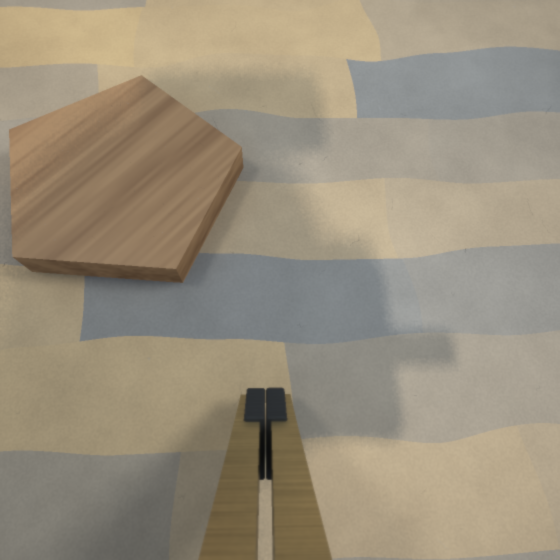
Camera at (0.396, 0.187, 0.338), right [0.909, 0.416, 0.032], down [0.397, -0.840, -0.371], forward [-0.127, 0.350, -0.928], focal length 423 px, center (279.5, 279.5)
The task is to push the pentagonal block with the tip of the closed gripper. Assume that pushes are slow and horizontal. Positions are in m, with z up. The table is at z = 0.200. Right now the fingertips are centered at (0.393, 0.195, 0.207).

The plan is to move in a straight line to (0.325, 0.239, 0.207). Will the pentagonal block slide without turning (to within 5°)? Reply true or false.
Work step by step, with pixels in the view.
The push goes from (265, 415) to (146, 214).
In the view, it goes mostly up.
The center of mass is at (123, 179).
The push's line passes through the center of mass.
Pushing up, through the center of mass, slides it with almost no turn.
Answer: true
